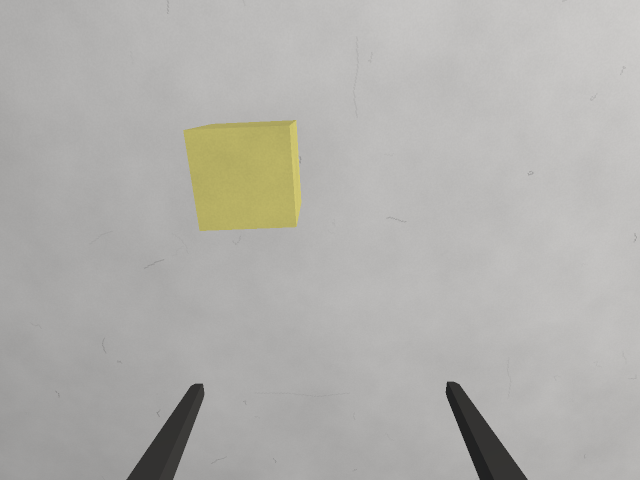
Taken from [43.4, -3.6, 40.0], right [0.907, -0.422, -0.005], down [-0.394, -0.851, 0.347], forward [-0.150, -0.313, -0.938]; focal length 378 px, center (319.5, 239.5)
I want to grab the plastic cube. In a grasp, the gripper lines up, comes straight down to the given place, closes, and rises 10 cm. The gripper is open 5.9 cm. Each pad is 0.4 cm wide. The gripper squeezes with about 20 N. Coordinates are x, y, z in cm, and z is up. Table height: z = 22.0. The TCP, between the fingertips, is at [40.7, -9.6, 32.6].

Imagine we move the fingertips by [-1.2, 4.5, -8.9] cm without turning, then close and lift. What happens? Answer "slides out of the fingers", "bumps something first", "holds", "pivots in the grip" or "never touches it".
holds
